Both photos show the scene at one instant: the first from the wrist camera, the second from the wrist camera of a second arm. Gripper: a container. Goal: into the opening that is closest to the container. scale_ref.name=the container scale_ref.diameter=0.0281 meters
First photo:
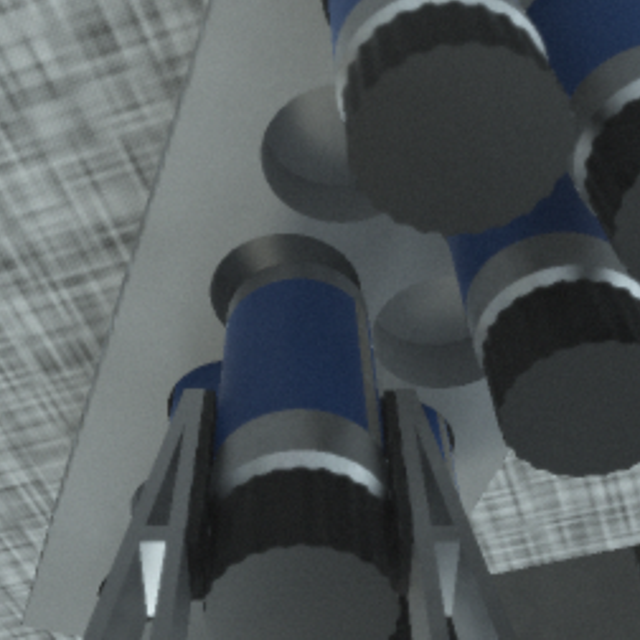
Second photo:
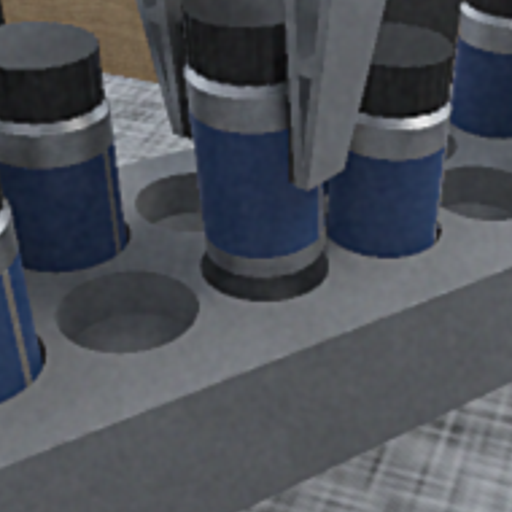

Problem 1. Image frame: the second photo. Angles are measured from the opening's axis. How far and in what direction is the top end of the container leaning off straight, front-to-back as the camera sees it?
2° toward the camera

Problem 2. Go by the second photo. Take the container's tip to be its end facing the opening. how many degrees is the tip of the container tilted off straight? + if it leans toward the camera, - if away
-2°

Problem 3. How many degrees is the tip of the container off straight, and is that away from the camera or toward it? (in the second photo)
2°, away from the camera

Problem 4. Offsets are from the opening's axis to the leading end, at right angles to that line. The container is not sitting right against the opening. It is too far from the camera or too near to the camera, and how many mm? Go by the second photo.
Too far from the camera, by 4 mm.

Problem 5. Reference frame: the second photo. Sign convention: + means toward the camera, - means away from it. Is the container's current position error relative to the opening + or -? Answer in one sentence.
The error is -.

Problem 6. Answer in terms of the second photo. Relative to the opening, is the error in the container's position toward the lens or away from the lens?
Away from the lens

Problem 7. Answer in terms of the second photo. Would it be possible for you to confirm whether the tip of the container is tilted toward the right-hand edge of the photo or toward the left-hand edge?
It is tilted toward the right-hand edge.

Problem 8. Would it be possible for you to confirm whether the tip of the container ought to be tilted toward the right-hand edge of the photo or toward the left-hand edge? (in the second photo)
It ought to be tilted toward the left-hand edge.
